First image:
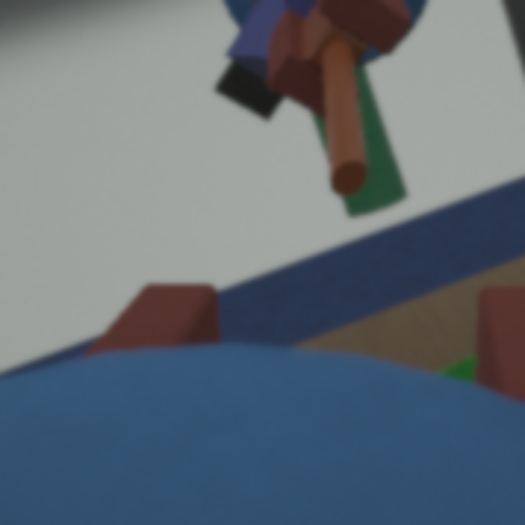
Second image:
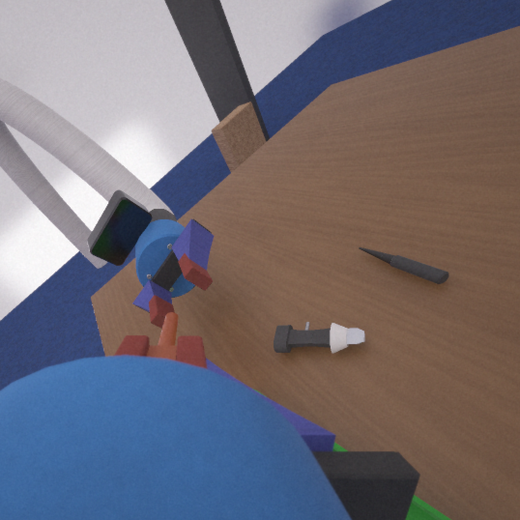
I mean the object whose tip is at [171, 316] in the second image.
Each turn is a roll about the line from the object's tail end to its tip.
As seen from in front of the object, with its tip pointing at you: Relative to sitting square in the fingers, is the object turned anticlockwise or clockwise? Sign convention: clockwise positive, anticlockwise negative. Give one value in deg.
+1
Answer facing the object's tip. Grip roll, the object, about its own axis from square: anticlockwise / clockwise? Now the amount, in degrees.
clockwise, 1 deg
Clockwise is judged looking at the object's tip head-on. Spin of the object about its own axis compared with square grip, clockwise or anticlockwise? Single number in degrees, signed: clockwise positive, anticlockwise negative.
+1
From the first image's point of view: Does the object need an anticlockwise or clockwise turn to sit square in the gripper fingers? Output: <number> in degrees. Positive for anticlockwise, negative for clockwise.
+1
